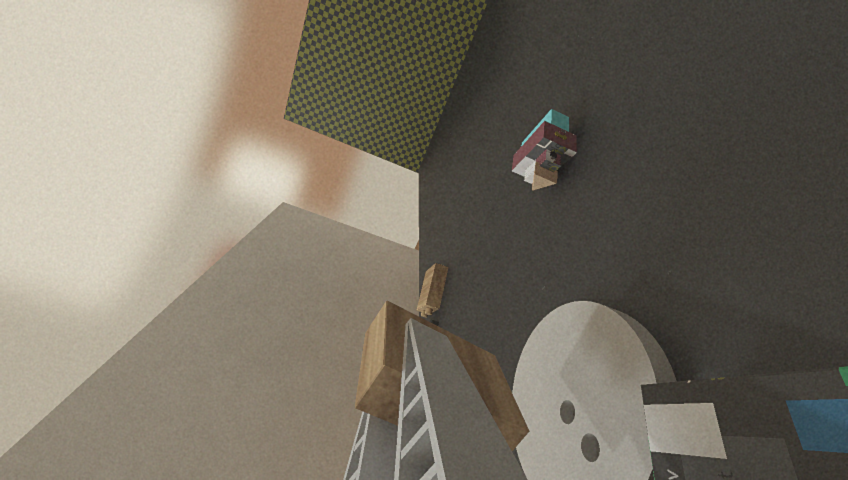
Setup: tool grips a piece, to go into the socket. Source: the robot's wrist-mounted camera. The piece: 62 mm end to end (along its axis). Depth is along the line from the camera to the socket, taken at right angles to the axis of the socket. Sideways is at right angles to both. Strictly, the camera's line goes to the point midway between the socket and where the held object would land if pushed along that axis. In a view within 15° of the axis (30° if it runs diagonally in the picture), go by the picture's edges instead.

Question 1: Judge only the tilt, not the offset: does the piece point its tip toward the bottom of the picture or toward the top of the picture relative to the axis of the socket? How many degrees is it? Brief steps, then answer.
Tip at (511, 410)
50 mm back along its center line: (401, 359)
If it were straight, that would be at (391, 377)
The difference has a component of 19.8 px toward the top of the picture
At about 3.0 px/mm, that's 19.8 / 3.0 = 6.6 mm
Its tail end leans asin(6.6 / 50) = 8° that way, so its tip points toward the bottom of the picture
So: Down, 8 degrees
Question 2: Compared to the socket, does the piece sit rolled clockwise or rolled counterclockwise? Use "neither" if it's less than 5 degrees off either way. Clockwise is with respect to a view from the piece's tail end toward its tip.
neither
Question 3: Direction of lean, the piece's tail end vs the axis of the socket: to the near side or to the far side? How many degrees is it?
Near side, 7 degrees
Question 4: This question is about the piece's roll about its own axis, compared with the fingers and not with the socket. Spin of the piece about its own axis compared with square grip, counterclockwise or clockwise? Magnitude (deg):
Counterclockwise, 4 degrees
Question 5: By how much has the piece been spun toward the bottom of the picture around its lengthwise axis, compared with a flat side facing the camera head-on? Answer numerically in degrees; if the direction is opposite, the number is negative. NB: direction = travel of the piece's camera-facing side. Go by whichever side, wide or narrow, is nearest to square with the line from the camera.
33
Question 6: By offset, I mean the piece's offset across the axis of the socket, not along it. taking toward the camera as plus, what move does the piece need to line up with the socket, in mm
+4.0 mm
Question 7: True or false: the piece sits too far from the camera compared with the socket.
True
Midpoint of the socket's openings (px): (577, 428)
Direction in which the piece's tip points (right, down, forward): [0.84, 0.49, 0.23]
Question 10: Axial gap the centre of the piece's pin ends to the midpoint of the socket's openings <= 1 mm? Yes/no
No
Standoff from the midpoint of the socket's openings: 27.8 mm
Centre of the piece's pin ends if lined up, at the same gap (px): (516, 411)
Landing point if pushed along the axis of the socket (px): (570, 427)
